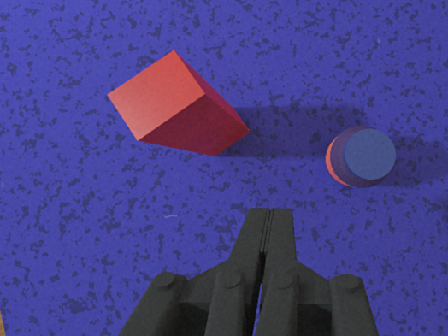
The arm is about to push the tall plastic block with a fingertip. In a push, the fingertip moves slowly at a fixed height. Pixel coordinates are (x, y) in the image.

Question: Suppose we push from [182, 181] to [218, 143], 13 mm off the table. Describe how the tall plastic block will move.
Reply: It slides, and turns counterclockwise by about 25° (seen from above).
